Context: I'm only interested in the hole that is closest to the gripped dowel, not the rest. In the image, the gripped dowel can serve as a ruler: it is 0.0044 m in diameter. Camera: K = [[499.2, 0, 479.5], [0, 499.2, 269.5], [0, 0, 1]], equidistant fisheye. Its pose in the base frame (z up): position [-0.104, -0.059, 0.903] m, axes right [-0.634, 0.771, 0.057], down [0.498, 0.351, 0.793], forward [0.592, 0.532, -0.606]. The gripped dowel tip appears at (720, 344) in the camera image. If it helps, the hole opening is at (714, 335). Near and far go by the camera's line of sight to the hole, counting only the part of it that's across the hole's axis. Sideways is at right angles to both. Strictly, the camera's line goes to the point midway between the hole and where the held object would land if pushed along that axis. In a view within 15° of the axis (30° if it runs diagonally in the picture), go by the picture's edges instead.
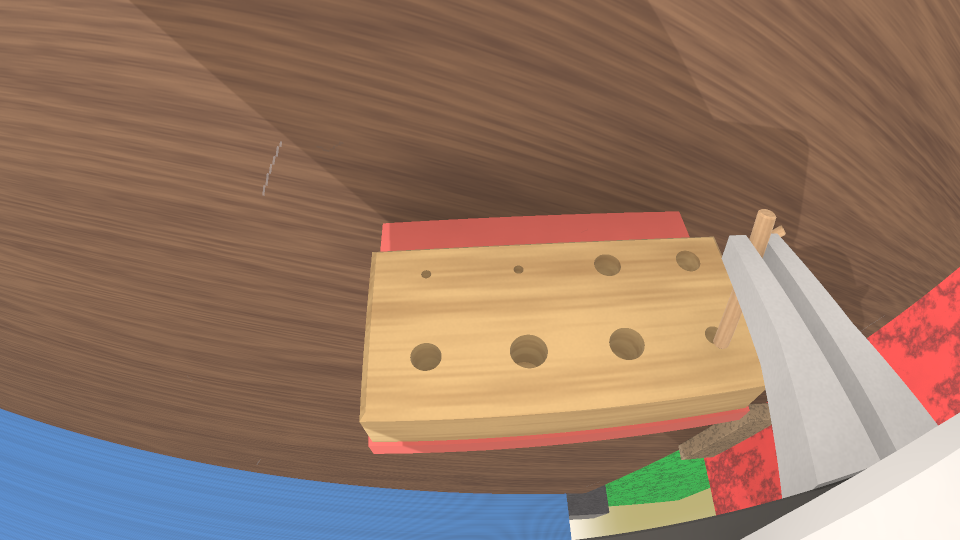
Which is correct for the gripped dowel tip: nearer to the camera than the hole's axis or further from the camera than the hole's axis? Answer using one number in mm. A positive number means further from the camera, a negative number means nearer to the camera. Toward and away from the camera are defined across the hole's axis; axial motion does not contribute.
-2.4

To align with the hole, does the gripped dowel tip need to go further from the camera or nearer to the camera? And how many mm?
2.4 mm further

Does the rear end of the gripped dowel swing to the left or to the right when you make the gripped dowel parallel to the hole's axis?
Right

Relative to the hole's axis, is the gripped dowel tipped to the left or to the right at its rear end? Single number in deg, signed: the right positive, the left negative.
-12

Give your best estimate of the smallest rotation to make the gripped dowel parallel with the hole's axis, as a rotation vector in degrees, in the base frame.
[-11, 13, 2]

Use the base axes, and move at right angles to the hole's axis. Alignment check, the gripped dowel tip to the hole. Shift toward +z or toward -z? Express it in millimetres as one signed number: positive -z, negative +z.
3.7

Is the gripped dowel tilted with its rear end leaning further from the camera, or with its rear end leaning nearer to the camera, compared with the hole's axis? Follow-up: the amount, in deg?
12 degrees further

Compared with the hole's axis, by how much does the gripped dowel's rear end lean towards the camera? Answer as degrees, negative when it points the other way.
-12

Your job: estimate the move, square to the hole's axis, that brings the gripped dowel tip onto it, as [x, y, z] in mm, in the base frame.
[0.0, 0.0, -3.7]

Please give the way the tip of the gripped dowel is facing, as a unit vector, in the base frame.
[0.75, 0.59, 0.29]

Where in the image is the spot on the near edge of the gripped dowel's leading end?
(717, 347)

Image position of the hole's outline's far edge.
(719, 328)

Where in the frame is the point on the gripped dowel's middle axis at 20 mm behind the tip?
(744, 282)

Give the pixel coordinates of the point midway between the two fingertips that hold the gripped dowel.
(748, 243)

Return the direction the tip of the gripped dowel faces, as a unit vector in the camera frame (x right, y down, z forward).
[0.00, 0.81, 0.58]

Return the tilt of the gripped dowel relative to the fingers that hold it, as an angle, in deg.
97

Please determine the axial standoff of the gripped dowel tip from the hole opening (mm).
1.7

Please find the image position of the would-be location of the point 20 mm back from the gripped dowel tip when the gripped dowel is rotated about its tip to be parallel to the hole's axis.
(752, 300)

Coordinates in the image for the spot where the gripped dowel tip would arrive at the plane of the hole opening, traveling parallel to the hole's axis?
(718, 347)
